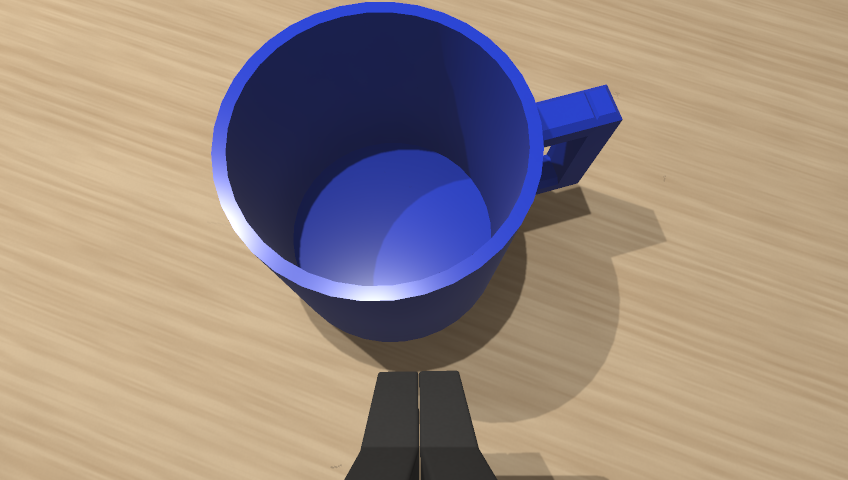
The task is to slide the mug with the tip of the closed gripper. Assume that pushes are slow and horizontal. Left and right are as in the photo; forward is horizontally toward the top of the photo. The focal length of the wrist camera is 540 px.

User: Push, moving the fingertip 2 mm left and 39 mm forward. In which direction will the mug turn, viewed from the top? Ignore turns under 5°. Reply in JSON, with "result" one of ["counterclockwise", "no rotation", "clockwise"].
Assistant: {"result": "no rotation"}
